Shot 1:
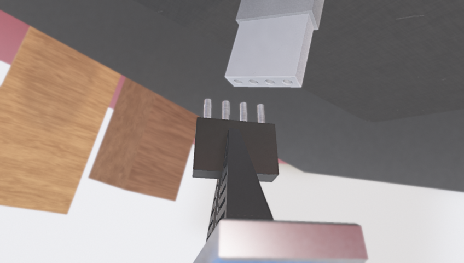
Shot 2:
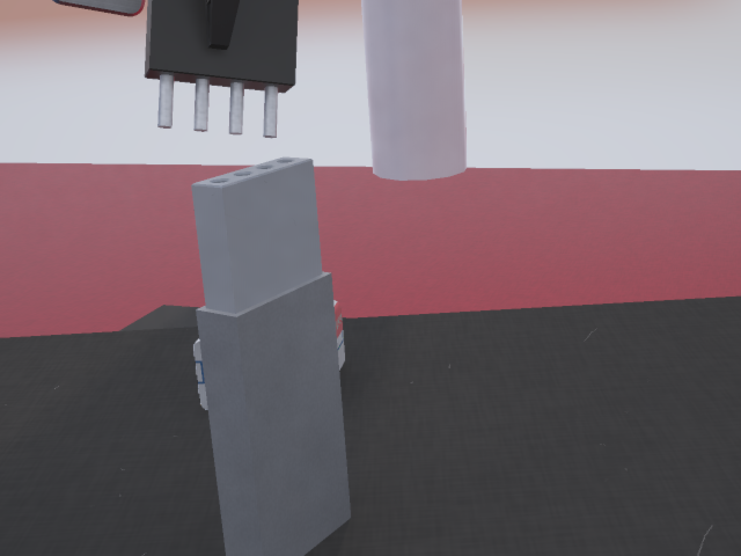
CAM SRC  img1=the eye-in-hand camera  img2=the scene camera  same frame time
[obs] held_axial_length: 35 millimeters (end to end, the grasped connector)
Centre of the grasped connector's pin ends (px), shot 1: [234, 103]
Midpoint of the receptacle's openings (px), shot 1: [261, 82]
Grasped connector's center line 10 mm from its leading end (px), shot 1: [234, 122]
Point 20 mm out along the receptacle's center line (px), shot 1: [251, 124]
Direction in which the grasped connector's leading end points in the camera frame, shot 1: [0.00, -0.87, 0.49]
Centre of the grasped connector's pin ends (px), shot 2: [218, 132]
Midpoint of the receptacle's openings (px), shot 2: [254, 170]
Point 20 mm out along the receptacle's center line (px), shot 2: [246, 85]
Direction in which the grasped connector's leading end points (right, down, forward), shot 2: [-0.03, 1.00, -0.04]
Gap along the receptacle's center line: 10.9 mm
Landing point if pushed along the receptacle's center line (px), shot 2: [223, 179]
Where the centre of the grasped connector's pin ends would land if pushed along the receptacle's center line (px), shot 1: [240, 81]
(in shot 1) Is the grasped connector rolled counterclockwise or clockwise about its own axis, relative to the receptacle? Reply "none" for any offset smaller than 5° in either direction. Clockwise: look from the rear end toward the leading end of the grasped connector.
Clockwise
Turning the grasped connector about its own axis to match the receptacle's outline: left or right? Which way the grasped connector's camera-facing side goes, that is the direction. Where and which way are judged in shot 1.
Left
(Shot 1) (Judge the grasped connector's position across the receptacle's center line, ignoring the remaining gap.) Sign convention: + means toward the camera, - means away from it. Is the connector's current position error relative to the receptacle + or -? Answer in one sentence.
The error is -.
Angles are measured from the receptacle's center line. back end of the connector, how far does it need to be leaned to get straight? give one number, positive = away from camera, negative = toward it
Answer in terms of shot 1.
+16°
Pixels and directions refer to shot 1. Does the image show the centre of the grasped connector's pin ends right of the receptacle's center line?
No
